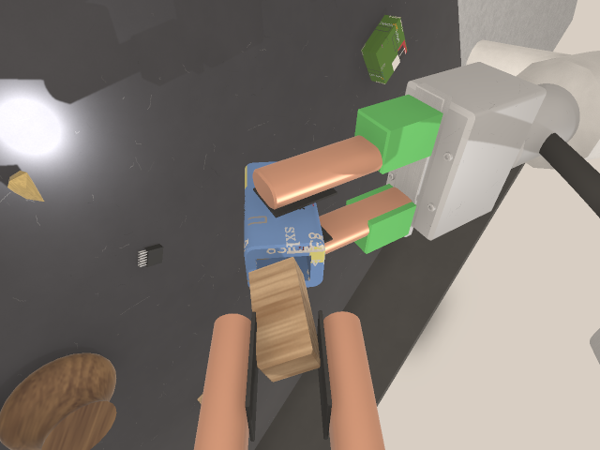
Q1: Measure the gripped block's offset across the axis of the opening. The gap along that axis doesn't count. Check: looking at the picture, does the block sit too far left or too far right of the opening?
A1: Too far left

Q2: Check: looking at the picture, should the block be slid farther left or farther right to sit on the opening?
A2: Farther right

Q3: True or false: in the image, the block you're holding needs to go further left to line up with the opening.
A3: False

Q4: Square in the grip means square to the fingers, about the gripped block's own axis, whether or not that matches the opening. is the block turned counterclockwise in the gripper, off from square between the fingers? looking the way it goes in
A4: yes

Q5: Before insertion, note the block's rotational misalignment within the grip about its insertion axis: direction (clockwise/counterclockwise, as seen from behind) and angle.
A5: Counterclockwise, 20°

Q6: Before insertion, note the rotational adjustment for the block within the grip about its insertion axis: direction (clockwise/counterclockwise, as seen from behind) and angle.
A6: Clockwise, 20°

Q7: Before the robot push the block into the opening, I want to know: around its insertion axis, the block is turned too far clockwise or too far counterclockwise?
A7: Too far counterclockwise

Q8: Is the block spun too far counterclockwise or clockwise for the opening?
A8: Counterclockwise

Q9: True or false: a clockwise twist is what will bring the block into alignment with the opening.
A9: True

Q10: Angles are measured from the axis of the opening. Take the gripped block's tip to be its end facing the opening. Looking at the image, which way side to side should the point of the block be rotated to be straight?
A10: Right

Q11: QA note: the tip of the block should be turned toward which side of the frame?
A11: Right

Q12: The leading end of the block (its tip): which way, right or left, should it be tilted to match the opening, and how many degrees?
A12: Right, 4°

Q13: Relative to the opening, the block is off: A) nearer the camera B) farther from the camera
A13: A
